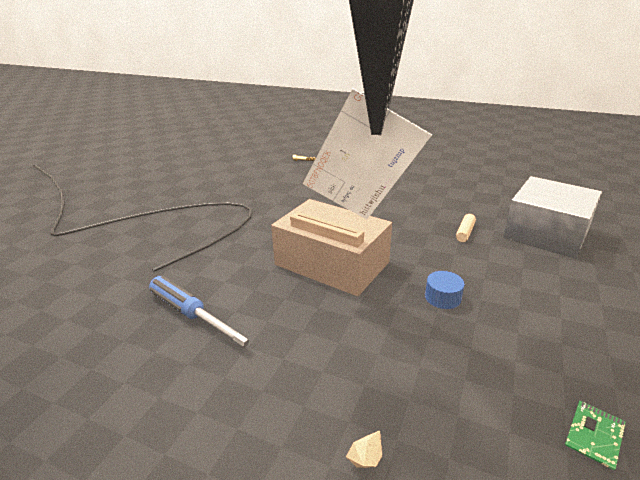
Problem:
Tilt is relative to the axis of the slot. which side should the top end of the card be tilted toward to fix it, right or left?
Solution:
left

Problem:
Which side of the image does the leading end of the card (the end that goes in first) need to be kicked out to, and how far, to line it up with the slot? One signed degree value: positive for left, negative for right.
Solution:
-23°

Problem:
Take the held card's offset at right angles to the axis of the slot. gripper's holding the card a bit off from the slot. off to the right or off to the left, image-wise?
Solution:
to the right

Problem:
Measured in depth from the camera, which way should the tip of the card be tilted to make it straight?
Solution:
Toward the camera

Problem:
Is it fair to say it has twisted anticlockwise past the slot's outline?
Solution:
Yes

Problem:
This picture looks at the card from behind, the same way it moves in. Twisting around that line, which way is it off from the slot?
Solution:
Counterclockwise.

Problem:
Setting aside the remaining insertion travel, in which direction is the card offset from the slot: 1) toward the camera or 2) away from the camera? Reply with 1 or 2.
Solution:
1

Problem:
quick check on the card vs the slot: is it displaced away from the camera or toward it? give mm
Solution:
toward the camera, 11.4 mm

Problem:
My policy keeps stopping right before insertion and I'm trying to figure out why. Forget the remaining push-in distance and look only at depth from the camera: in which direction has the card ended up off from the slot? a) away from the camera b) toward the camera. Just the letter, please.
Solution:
b
